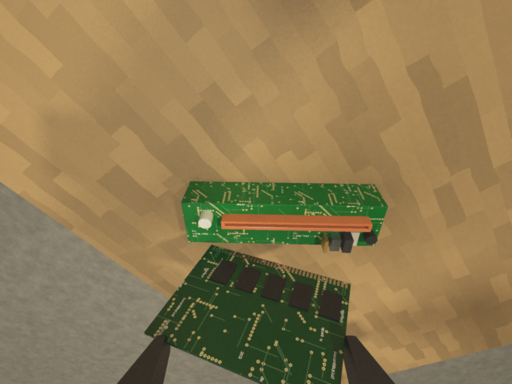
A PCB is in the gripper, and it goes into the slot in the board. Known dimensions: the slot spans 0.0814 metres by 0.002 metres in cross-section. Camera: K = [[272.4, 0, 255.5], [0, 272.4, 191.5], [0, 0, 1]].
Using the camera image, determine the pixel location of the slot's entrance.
(295, 226)

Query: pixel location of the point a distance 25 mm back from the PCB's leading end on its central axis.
(260, 298)

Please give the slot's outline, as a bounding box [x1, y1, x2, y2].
[227, 224, 366, 229]

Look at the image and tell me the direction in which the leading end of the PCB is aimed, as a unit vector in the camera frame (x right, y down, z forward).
[0.35, -0.48, 0.80]

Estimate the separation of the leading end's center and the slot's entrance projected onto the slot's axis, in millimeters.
13.3 mm

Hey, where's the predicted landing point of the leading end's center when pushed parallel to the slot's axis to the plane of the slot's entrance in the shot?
(274, 246)

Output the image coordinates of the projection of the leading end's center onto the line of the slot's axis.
(298, 243)

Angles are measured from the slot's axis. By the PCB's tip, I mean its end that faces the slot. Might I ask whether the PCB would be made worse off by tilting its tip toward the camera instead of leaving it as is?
No

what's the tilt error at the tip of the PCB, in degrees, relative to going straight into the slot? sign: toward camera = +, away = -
-6°

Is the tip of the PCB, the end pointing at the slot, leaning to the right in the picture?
Yes

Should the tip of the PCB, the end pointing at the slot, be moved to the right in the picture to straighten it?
No

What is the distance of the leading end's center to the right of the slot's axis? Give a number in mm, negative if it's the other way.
-13.1

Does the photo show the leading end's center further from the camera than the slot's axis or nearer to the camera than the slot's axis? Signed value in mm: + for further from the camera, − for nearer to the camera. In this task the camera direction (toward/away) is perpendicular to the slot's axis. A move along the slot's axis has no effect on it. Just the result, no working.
+14.3

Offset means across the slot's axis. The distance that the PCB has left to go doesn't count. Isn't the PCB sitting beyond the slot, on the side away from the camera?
Yes

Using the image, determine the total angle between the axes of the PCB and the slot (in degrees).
19°

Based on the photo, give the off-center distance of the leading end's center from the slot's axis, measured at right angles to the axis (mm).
19.4 mm
